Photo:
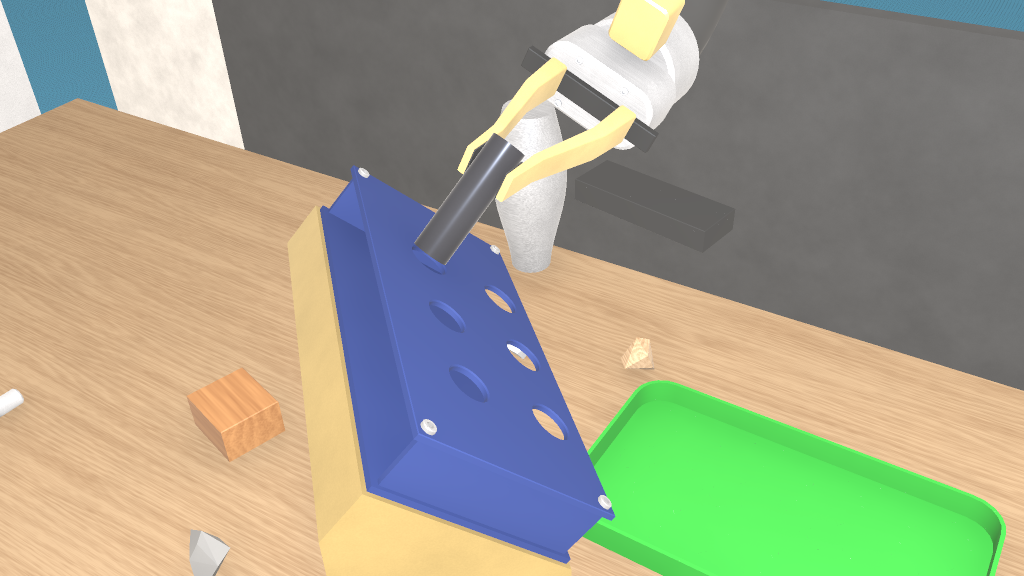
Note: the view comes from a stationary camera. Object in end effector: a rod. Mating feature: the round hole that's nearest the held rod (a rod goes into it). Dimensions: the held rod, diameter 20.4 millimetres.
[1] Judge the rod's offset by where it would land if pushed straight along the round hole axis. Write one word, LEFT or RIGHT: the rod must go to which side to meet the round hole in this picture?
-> RIGHT
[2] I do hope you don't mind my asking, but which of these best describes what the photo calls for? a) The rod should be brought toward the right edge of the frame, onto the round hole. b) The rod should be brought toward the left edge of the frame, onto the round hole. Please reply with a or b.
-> a
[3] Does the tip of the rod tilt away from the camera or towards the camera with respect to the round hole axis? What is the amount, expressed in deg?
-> towards, 15°
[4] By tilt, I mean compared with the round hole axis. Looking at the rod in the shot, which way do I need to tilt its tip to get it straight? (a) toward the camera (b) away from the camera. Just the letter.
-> b
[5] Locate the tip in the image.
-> x=429, y=253
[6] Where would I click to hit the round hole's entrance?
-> x=429, y=259
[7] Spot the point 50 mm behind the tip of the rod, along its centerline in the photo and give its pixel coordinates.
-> x=485, y=177
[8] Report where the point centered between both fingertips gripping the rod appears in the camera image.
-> x=484, y=174
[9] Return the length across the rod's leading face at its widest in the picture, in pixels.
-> 38 px
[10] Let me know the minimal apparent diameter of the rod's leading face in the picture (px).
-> 4 px
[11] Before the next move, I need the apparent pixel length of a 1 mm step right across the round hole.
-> 1.9
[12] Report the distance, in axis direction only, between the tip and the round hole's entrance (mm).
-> 2.8 mm
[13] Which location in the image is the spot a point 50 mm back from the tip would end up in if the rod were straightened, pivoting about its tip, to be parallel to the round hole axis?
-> x=488, y=183
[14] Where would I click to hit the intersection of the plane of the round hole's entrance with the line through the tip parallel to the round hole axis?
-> x=426, y=257
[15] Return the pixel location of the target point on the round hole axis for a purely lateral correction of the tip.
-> x=432, y=255
